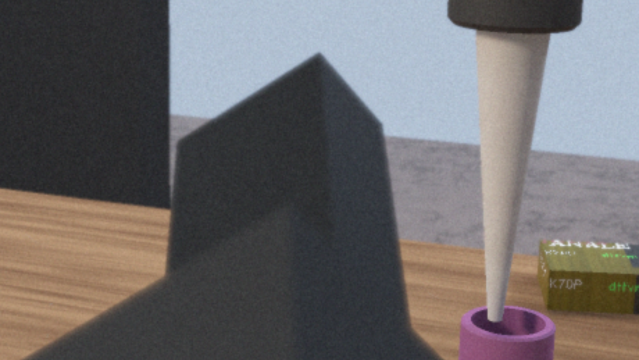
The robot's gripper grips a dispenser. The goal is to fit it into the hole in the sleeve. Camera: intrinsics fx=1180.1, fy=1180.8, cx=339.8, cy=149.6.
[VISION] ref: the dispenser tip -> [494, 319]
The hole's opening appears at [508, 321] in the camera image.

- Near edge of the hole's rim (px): [507, 335]
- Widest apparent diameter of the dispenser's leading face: 14 px
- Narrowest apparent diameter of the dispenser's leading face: 5 px
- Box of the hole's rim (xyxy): [470, 307, 545, 335]
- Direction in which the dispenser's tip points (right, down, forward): [-0.03, 0.97, 0.23]

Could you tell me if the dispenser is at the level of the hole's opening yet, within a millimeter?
Yes
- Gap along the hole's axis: 0.1 mm
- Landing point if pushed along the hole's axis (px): [494, 319]

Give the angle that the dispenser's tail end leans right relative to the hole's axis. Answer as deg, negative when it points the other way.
0
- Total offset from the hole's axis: 2.1 mm
